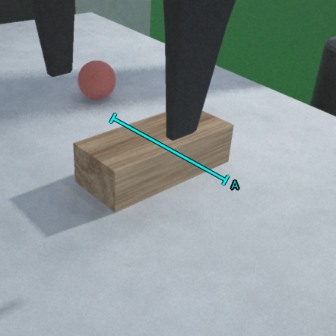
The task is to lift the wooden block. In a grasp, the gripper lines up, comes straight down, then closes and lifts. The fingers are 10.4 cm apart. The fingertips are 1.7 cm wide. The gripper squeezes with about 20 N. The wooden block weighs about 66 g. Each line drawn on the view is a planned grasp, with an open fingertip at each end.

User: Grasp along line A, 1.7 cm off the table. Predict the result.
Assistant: It's held firmly, and lifts cleanly.
